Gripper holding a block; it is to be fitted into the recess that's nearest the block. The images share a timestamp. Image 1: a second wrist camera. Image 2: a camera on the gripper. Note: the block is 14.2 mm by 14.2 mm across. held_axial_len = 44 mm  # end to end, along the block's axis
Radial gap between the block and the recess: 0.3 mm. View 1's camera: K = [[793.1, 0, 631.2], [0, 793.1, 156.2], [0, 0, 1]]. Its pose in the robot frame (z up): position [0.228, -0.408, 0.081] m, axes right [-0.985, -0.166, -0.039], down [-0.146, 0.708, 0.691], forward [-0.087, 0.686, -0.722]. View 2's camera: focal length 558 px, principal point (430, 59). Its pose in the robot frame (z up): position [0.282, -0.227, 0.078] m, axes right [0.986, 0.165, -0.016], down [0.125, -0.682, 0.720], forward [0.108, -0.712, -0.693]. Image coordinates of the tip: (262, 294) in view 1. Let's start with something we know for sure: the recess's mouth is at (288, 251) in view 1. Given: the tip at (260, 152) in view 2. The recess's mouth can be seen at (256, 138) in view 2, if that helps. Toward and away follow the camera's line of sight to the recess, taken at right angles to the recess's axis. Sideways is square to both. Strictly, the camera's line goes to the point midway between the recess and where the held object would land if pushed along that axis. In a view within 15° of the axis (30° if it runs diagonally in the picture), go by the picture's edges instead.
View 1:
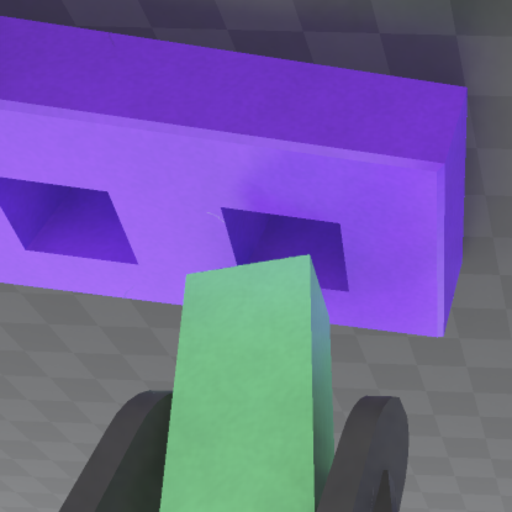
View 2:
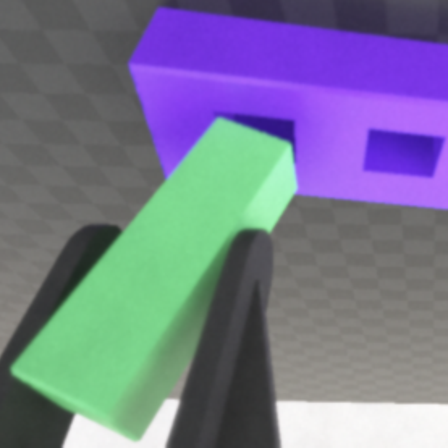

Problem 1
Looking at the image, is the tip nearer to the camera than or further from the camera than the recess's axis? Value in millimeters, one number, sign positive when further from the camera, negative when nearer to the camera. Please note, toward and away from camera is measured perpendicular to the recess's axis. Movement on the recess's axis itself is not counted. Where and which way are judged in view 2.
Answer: -3.5

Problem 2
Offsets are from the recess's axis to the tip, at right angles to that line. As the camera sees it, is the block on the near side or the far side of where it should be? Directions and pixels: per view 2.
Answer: the near side

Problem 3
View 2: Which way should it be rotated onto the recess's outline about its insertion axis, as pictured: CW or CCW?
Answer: CW

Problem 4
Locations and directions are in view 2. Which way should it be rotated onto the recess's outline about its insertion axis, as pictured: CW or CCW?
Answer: CW

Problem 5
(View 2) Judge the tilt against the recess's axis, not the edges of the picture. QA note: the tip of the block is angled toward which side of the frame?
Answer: Right

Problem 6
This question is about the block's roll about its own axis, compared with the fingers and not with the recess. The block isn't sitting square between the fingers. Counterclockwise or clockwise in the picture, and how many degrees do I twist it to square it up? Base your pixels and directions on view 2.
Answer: Counterclockwise, 5°

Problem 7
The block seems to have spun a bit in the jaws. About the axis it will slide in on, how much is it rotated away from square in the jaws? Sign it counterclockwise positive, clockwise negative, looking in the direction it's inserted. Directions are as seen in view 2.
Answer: -5°
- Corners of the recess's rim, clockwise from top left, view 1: (220, 206), (340, 223), (349, 292), (240, 277)
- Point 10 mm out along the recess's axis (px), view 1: (259, 314)
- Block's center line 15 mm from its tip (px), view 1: (259, 397)
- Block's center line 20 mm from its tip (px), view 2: (191, 248)
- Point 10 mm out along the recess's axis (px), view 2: (243, 184)
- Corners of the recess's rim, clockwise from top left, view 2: (213, 110), (295, 120), (295, 163), (221, 156)
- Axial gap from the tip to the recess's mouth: 5.0 mm
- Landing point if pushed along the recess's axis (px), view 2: (266, 130)
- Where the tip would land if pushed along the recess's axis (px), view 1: (276, 264)
